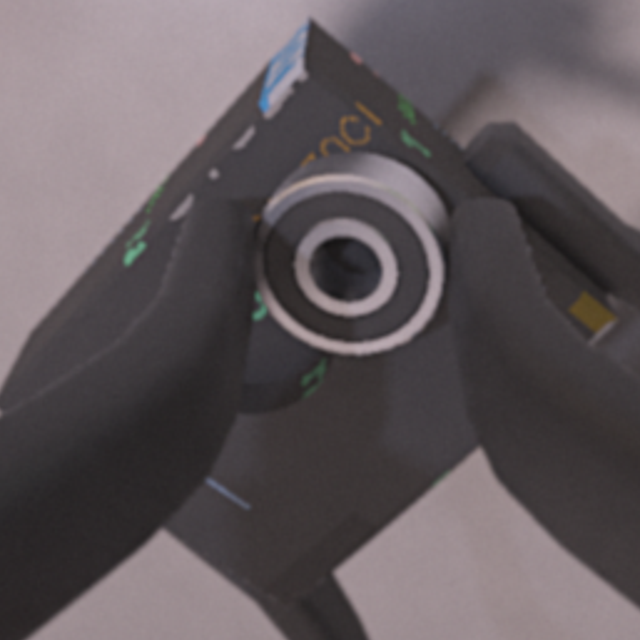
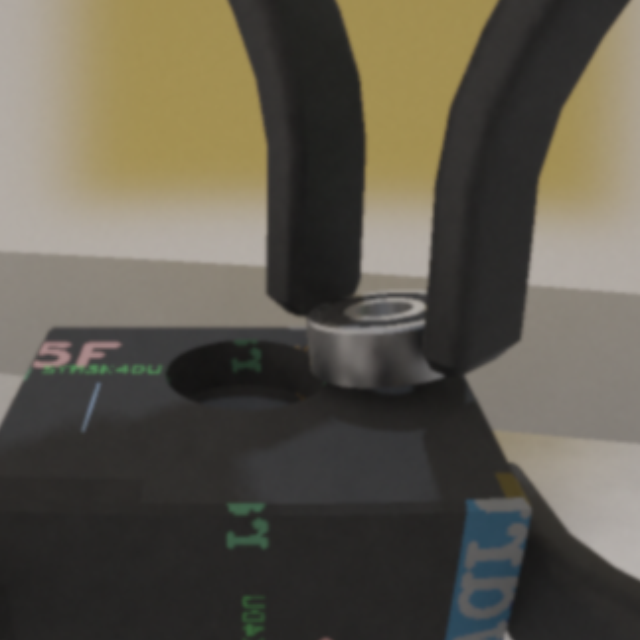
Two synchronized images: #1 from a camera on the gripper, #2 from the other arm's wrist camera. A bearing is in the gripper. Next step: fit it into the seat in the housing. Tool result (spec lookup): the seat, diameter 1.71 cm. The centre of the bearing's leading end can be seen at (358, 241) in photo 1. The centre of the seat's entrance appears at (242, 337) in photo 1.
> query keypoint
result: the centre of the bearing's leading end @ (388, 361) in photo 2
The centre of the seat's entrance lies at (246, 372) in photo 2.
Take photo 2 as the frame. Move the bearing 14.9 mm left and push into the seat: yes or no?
No. Tilt the bearing's back end 7.6° right and 7.2° toward the camera, pivoting on its leading end. Then make that move, and guide it straight in.

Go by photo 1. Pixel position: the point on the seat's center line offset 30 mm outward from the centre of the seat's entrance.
(204, 548)

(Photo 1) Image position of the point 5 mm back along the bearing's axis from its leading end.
(347, 265)

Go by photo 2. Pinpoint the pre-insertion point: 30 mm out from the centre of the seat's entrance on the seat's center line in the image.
(246, 83)

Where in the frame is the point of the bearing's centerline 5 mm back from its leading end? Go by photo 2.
(384, 315)

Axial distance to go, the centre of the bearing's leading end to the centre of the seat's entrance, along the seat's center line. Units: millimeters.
1.6 mm

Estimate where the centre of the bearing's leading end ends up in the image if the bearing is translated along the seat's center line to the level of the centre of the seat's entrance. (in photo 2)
(387, 375)

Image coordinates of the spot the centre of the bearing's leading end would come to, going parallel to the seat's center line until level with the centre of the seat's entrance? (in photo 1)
(357, 233)

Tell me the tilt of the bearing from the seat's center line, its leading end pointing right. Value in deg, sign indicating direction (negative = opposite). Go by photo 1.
10.4

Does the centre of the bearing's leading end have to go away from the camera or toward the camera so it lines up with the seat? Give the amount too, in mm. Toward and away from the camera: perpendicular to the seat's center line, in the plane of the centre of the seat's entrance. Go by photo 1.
away, 11.6 mm

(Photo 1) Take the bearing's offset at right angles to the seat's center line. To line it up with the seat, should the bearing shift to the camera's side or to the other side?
the other side
